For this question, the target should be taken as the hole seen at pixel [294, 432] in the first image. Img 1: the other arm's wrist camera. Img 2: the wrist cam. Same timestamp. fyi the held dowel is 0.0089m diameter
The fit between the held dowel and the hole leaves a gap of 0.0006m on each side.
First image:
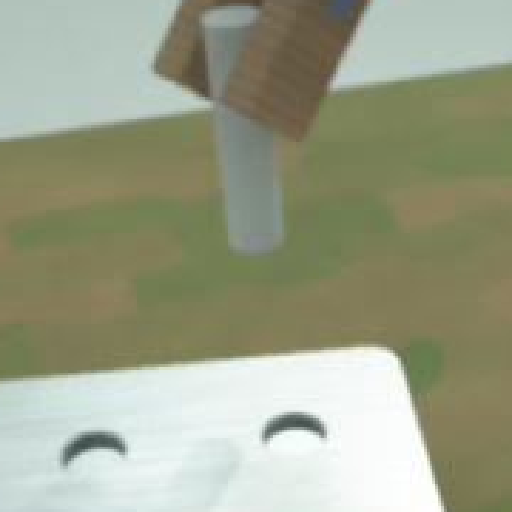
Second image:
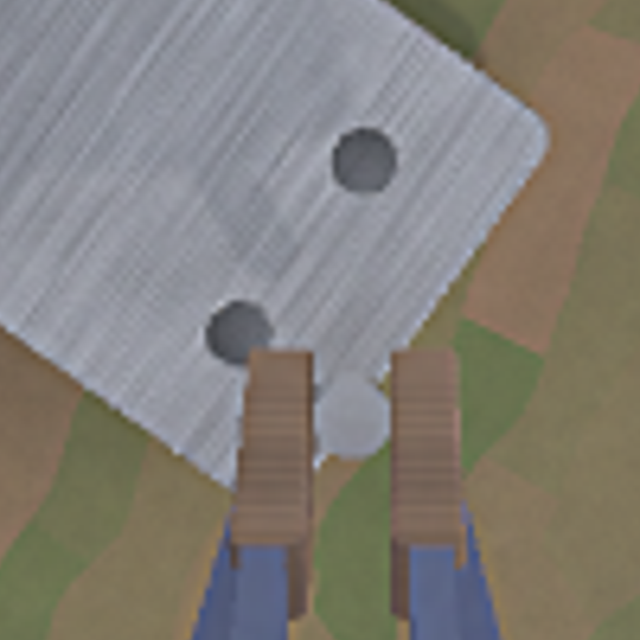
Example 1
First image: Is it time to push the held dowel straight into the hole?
Not yet. Move the held dowel 4.0 mm to the right and 19.6 mm nearer to the camera. Then slide it straight in.

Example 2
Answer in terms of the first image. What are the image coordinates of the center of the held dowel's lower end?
(256, 239)

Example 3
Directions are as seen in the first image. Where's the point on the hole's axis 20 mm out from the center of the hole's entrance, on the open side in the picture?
(288, 332)

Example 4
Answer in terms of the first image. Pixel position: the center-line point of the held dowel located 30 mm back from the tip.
(237, 63)

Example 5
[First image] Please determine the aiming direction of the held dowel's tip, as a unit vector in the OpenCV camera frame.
[0.07, 0.80, 0.59]

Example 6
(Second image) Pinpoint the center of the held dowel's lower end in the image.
(351, 403)

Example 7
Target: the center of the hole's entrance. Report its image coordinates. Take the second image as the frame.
(237, 334)

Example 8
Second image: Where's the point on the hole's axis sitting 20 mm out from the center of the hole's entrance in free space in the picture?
(223, 336)

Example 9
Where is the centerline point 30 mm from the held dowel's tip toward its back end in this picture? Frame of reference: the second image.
(352, 415)

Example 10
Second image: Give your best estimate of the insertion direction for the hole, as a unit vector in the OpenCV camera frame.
[0.00, -0.05, 1.00]

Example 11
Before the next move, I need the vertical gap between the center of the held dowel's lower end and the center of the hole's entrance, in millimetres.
25.2 mm

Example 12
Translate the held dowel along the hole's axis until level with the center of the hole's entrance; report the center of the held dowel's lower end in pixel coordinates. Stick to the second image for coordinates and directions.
(355, 393)

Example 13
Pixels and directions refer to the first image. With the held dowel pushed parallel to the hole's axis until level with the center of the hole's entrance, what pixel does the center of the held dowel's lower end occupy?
(265, 363)

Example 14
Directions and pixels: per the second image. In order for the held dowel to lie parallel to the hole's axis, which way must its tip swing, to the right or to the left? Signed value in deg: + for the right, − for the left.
1

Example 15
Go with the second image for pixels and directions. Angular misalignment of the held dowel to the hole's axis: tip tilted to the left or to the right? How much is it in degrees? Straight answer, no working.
left, 1°

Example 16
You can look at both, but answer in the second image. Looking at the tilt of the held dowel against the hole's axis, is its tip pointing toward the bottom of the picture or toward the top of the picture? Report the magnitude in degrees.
down, 1°
